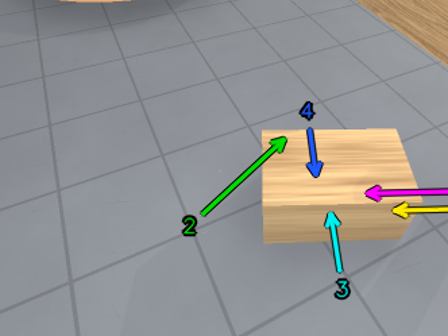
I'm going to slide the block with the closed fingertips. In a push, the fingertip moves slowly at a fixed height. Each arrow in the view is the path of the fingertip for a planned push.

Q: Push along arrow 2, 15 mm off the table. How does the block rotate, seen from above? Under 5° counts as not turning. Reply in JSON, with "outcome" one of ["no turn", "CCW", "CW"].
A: {"outcome": "CW"}
